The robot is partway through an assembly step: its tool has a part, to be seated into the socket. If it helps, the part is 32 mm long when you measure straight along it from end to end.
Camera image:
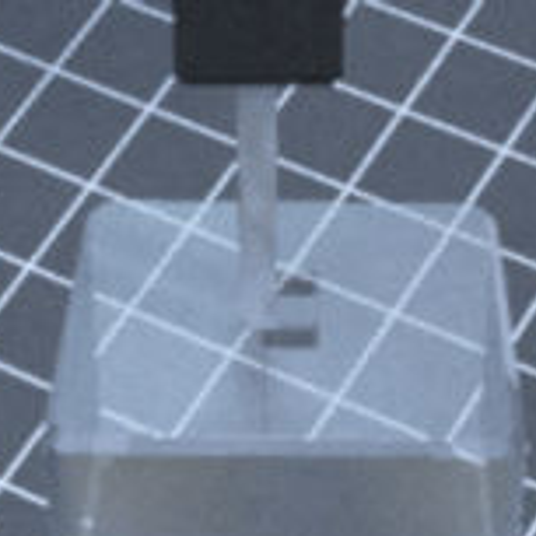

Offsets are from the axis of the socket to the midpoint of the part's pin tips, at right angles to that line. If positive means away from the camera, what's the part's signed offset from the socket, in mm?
-0.9 mm

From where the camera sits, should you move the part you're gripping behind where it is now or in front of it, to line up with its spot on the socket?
Behind

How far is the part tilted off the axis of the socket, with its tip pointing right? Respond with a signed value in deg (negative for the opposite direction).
0.1

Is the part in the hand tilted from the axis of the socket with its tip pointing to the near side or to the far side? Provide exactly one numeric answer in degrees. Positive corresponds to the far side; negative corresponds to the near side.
-8.7

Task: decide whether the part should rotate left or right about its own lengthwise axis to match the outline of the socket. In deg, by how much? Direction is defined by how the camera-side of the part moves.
left, 2.6°

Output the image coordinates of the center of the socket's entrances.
(287, 308)

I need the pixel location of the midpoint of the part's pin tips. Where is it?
(256, 305)

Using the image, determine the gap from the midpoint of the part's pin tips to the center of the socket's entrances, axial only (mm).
0.5 mm

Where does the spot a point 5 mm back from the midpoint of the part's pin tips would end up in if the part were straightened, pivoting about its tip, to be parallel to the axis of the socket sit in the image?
(256, 138)

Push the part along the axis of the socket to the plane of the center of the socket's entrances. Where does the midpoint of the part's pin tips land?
(256, 320)

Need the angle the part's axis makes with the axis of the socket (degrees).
8.7°
